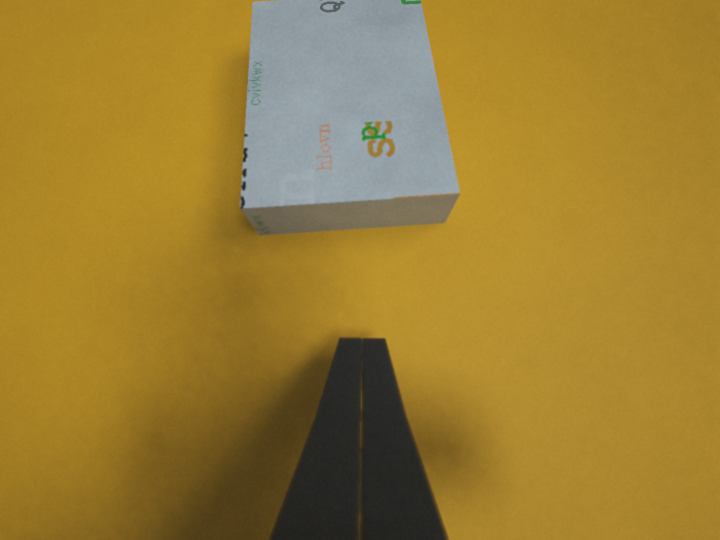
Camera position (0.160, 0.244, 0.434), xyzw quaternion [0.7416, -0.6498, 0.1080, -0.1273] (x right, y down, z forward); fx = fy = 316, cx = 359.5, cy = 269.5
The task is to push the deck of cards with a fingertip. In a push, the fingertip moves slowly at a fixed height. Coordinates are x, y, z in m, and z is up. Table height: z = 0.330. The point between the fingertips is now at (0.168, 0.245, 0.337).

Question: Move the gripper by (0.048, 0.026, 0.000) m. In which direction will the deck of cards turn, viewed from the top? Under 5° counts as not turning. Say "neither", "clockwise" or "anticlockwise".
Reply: clockwise

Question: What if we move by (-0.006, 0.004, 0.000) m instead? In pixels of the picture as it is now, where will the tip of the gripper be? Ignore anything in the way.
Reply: (347, 368)

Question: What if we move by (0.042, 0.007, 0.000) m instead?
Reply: (356, 222)

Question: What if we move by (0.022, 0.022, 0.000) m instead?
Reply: (303, 271)

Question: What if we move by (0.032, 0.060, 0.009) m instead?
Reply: (184, 216)
